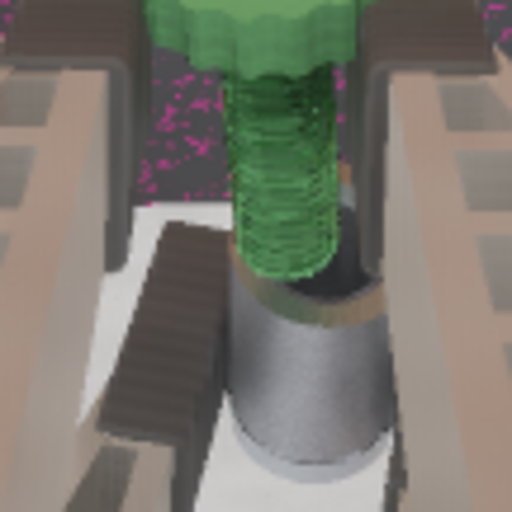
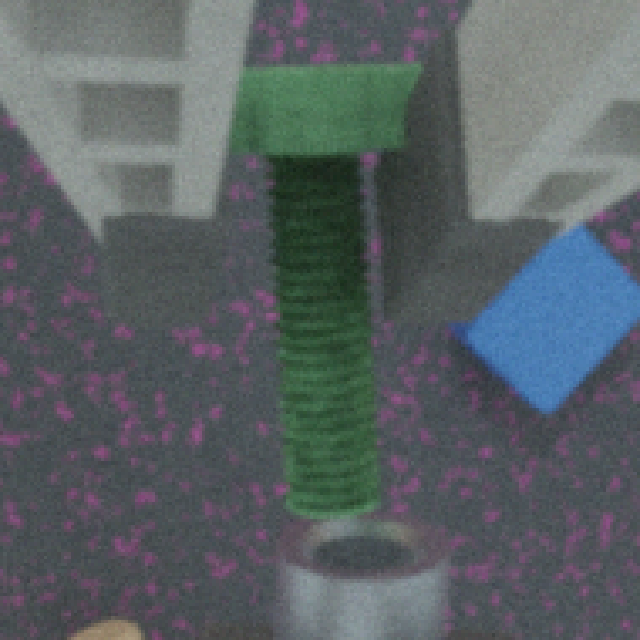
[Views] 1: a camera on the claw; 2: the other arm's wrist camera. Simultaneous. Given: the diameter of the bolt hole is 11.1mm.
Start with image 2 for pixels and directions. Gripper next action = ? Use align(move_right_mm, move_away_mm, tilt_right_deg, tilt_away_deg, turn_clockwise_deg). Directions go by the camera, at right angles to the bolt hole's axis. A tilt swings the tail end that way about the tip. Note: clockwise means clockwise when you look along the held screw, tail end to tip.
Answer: align(3.3, 4.6, 4, -3, 0)
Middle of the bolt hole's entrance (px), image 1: (327, 241)
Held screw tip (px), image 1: (287, 238)
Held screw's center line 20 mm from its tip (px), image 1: (279, 98)
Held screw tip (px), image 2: (333, 503)
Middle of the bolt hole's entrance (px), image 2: (363, 543)
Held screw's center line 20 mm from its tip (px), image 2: (323, 311)
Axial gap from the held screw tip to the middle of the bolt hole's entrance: 6.5 mm
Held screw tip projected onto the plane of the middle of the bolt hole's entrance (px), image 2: (332, 560)
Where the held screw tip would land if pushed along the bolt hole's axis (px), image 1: (285, 276)
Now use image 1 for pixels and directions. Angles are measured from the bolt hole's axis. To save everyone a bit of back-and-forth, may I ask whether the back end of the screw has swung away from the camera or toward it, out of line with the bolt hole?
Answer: Away
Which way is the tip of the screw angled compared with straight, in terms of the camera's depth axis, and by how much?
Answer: Toward the camera, 3°
